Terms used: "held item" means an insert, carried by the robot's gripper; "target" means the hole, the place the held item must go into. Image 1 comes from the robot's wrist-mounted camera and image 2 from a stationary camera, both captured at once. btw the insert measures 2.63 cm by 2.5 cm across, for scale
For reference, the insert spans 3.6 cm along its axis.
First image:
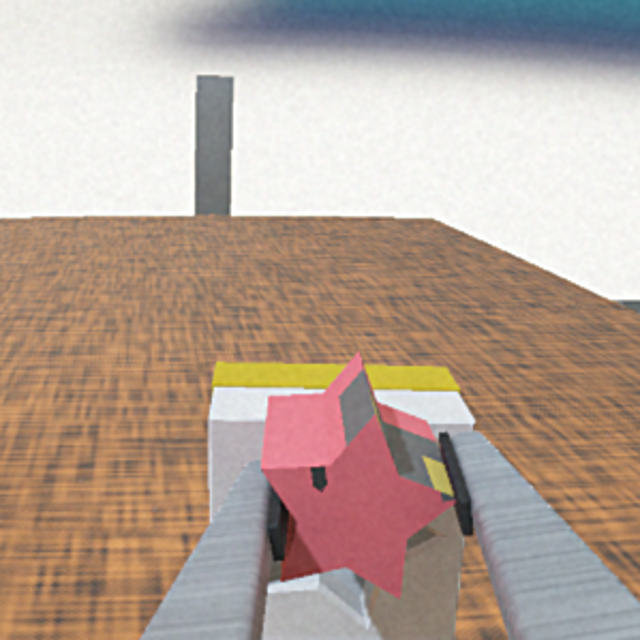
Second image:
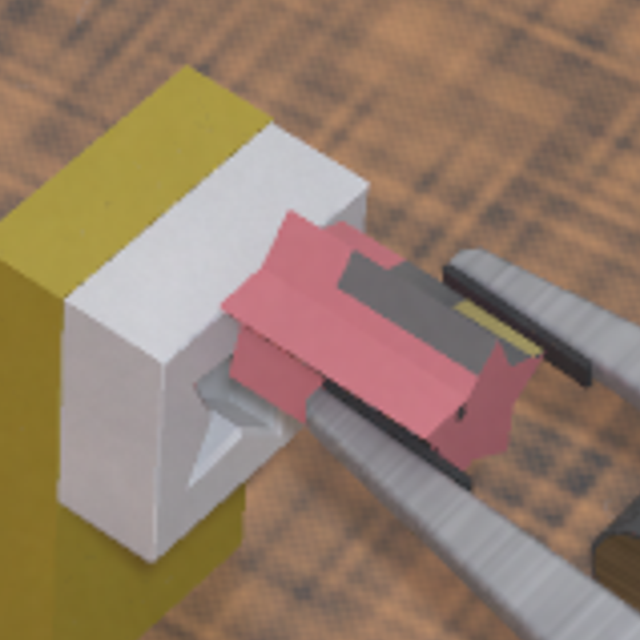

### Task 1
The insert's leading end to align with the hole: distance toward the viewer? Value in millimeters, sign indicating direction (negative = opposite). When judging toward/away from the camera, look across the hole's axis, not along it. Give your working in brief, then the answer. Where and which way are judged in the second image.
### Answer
The second image: leading end at [276, 286], hole at [260, 375]
The first image: leading end at [343, 432], hole at [338, 537]
Let g be the gap along the axis, d the offset away from the second image's camera, and s the offset downward in the second image
s ≈ -11.5 mm
In the second image it looks -4.7 mm out along the axis: 0.92 g + 0.39 d = -4.7
In the first image it looks -16.6 mm out along the axis: 0.42 g + 0.81 d + 0.4 s = -16.6
Solving: g = 1.5 mm, d = -15.6 mm
Answer: -15.6

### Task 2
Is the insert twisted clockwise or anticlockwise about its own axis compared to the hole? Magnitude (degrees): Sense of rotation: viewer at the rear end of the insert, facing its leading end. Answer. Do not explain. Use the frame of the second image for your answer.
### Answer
Anticlockwise, 10°

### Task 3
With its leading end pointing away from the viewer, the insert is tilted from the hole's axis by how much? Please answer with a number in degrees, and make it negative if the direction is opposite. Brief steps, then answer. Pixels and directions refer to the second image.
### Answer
Leading end at [276, 286]
30 mm back along its center line: [447, 395]
If it were straight, that would be at [451, 396]
The difference has a component of 3.1 px toward the viewer
At about 2.71 px/mm, that's 3.1 / 2.71 = 1.1 mm
Its rear end leans asin(1.1 / 30) = 2° that way, so its leading end points away from the viewer
Answer: +2

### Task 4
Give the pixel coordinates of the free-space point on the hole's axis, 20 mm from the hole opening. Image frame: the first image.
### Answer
[346, 591]

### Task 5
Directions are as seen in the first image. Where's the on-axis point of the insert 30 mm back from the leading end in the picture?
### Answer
[353, 498]

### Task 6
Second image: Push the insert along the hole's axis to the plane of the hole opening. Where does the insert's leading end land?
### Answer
[267, 280]

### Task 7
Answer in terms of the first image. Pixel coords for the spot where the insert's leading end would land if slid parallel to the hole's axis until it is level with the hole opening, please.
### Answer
[343, 429]

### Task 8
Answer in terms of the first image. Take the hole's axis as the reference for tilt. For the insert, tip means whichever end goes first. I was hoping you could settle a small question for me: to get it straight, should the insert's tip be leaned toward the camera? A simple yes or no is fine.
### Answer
Yes
